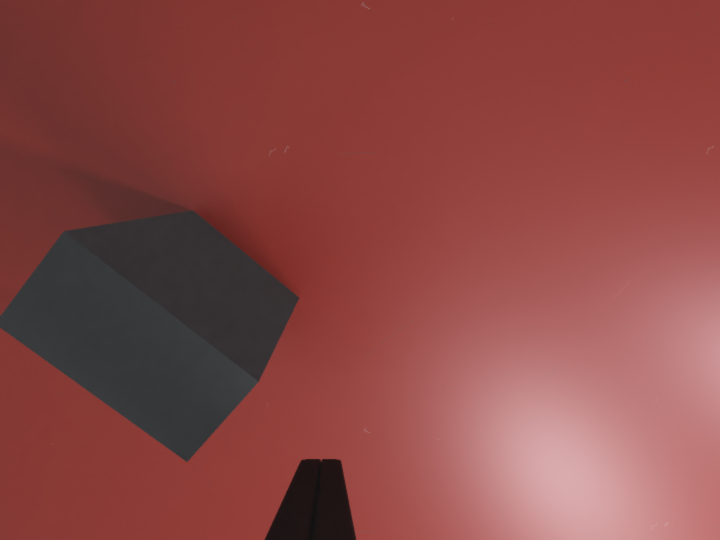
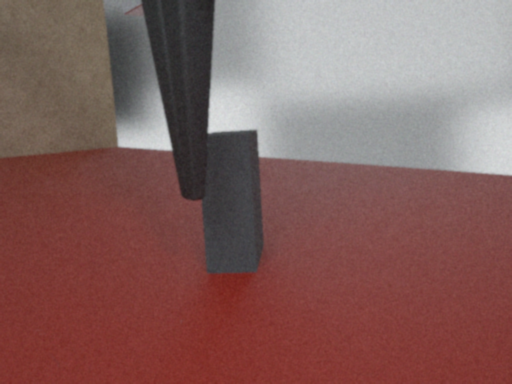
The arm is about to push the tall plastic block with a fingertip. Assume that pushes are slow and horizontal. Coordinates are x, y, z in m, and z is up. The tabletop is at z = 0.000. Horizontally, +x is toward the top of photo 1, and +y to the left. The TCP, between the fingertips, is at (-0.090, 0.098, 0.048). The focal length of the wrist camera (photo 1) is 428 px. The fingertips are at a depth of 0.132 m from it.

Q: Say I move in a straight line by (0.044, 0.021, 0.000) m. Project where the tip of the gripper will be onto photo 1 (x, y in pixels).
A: (246, 329)

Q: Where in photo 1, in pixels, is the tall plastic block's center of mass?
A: (190, 307)

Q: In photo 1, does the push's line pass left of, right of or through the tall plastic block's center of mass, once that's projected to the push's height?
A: Right of it

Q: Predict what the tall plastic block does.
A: It slides, and turns counterclockwise by about 15° (seen from above).

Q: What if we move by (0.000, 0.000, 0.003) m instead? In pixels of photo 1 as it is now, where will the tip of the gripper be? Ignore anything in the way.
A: (320, 471)

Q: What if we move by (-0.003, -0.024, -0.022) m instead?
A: (393, 432)

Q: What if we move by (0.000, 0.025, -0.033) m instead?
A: (263, 410)

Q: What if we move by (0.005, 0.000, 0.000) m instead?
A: (319, 450)

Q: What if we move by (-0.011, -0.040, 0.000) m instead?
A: (448, 495)

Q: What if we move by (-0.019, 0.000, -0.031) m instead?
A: (328, 458)
